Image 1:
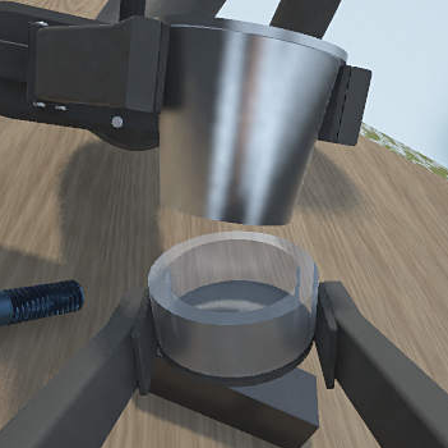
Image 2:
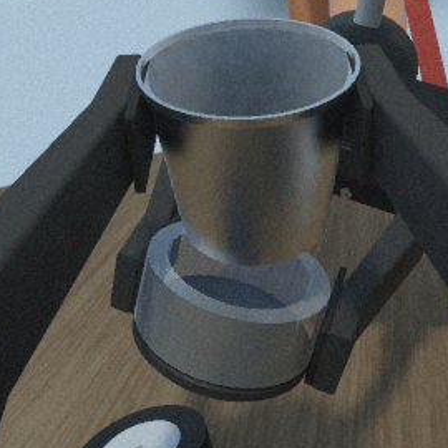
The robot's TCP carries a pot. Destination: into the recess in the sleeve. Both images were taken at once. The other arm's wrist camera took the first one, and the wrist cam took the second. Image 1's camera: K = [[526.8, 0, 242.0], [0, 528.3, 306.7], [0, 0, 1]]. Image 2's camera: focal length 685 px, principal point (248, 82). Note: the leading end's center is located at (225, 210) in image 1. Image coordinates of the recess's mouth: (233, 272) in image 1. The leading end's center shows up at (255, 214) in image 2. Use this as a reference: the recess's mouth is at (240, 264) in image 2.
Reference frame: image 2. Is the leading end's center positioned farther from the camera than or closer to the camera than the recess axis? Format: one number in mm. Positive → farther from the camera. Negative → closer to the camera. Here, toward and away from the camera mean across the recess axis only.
-5.0

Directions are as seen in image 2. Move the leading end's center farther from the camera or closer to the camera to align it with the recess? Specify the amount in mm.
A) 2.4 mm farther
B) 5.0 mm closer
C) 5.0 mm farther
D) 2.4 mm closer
C

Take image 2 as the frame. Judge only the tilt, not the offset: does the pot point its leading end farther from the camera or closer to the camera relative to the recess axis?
farther

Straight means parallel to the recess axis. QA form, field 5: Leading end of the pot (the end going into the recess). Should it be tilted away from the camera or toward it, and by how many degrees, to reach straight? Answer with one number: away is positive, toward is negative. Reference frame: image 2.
-15°

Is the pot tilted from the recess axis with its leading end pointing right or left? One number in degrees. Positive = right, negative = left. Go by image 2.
14

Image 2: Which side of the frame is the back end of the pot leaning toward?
Left
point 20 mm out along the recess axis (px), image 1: (230, 210)
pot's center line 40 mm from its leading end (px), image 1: (248, 56)
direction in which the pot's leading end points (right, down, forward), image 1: [-0.16, 0.93, 0.32]
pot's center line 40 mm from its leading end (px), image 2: (248, 75)
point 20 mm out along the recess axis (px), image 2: (257, 197)
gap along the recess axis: 17.6 mm
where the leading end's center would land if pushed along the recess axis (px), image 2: (239, 274)
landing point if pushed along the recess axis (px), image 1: (228, 263)

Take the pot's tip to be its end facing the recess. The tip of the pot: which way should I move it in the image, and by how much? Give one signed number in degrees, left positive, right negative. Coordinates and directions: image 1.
-11°

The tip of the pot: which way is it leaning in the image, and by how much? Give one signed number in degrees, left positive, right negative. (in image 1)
11°
